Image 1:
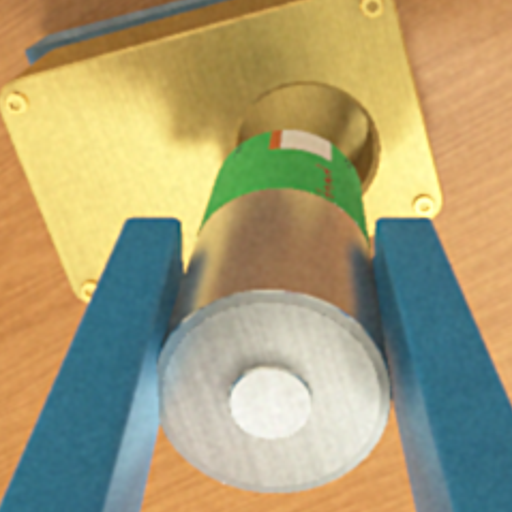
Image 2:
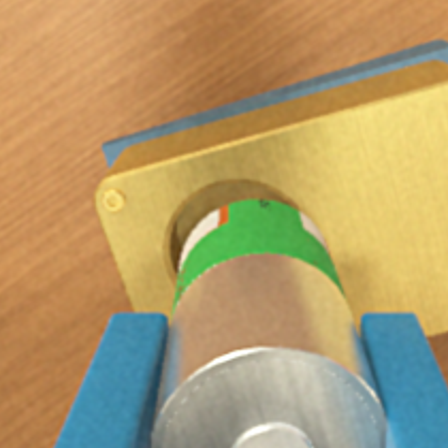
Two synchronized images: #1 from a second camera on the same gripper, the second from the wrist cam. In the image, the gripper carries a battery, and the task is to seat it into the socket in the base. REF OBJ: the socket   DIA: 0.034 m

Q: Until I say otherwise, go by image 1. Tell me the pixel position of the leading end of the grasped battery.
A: (287,199)
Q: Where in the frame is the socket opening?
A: (305,153)
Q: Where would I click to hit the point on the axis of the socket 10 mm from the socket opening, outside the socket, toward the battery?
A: (306,169)
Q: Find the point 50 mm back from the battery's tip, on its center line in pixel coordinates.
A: (275,346)
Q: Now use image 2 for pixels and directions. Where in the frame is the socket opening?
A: (238,251)
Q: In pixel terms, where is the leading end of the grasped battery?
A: (256,270)
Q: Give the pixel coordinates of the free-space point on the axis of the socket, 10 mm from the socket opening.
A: (237,267)
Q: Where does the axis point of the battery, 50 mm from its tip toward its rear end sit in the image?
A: (267,409)
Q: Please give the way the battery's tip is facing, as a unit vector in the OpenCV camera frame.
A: [-0.06, -0.25, 0.97]
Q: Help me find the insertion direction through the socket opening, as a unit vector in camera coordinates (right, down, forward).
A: [-0.03, -0.25, 0.97]
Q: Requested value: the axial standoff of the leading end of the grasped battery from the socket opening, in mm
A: 18.8 mm
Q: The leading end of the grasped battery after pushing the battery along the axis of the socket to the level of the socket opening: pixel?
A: (256,238)
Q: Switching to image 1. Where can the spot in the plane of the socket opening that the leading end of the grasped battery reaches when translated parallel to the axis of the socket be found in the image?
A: (287,165)
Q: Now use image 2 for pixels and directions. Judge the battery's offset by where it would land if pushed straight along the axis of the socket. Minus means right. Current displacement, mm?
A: -4.2 mm
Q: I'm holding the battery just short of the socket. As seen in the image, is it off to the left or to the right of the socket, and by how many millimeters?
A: To the right, 4.2 mm
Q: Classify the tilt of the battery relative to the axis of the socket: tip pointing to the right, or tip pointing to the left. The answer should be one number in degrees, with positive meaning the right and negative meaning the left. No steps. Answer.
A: -2
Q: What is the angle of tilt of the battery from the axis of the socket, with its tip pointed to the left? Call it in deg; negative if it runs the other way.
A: 2
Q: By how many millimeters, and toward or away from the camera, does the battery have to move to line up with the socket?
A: 3.4 mm away from the camera.
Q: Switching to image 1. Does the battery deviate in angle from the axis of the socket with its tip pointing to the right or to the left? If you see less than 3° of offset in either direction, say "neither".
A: neither
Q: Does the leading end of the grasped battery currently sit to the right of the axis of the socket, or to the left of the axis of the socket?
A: Left
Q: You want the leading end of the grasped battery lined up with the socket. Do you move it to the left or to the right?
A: Right
